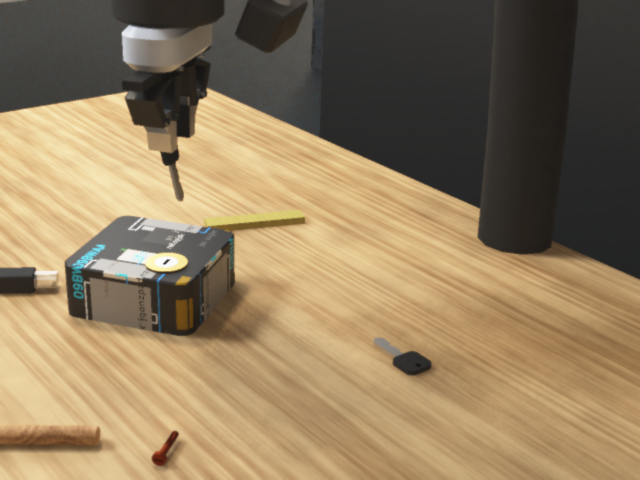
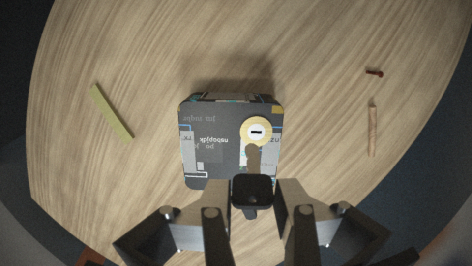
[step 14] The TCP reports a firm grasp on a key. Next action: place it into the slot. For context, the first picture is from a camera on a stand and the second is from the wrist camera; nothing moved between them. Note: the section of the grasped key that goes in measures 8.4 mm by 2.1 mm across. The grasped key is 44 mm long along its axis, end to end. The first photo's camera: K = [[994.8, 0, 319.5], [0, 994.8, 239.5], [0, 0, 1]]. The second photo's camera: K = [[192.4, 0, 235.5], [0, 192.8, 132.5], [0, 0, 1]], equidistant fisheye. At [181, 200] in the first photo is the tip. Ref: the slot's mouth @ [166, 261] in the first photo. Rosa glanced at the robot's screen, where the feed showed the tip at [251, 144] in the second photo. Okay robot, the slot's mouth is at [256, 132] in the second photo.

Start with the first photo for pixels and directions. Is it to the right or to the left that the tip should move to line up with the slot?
Left
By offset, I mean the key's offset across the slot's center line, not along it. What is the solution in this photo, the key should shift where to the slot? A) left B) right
A
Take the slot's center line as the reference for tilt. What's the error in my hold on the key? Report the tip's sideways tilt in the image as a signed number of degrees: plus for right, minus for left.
11°
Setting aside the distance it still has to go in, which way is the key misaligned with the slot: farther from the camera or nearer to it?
Farther
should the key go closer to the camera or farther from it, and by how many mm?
closer to the camera, 3 mm
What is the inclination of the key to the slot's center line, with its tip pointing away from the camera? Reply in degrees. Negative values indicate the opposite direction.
-8
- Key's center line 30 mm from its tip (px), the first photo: [170, 155]
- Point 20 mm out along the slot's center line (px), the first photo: [165, 233]
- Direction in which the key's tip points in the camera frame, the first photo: [0.18, 0.93, 0.31]
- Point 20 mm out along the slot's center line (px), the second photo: [259, 142]
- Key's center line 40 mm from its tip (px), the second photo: [252, 200]
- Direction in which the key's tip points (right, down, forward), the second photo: [0.05, -0.58, 0.81]
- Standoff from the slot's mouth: 40 mm
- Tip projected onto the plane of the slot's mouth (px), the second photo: [247, 122]
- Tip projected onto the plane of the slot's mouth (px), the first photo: [182, 259]
